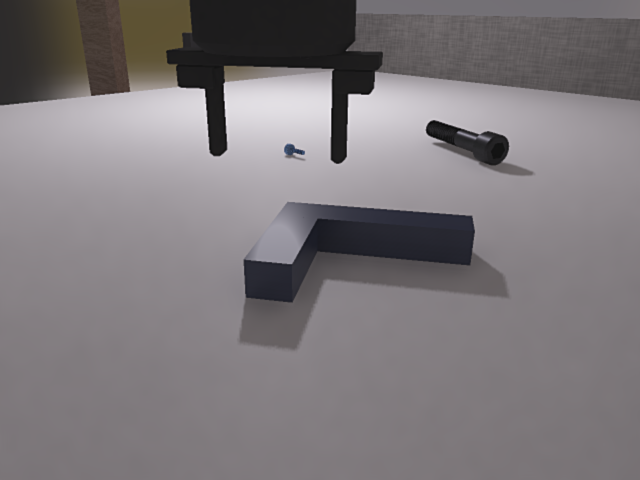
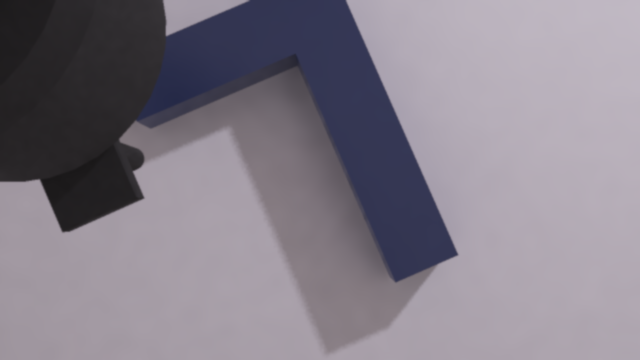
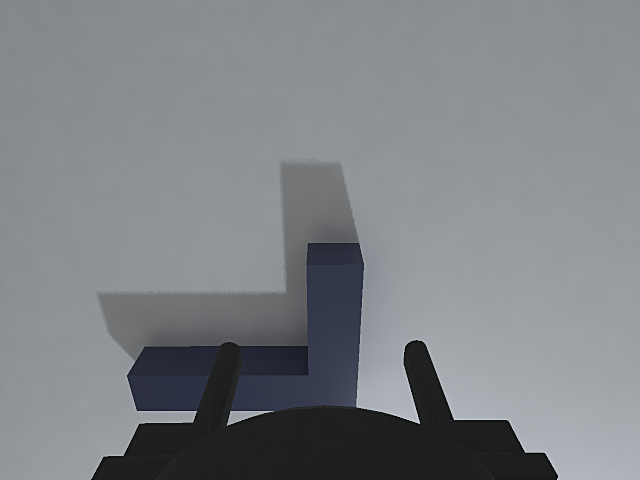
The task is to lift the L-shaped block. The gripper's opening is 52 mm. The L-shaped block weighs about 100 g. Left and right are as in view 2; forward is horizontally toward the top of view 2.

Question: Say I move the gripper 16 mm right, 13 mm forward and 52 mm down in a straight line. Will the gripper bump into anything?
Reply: No.
